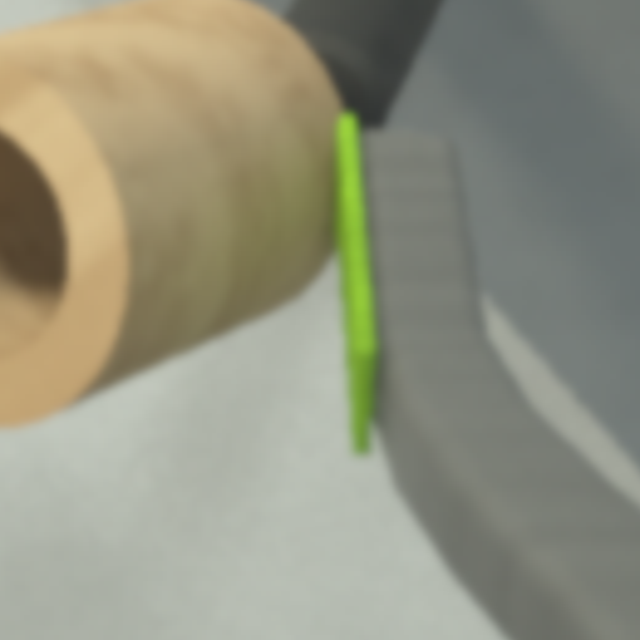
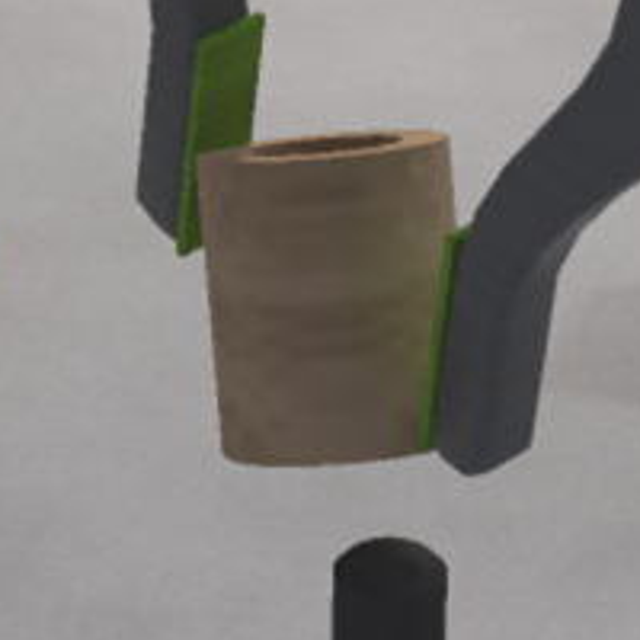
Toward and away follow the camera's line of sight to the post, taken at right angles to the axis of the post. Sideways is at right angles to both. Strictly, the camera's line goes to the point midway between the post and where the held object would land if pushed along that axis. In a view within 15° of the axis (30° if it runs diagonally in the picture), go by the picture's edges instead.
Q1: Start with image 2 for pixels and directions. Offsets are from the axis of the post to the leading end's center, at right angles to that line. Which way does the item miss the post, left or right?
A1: left

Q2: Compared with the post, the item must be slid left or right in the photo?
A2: Right

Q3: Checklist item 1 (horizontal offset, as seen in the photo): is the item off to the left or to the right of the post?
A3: Left

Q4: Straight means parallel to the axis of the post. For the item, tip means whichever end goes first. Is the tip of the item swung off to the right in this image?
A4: Yes.

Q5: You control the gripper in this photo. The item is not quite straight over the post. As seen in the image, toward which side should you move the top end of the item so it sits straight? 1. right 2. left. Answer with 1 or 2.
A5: 1

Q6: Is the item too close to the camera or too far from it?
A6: Too far

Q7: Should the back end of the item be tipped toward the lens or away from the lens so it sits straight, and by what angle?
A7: Toward the lens, 19.6°
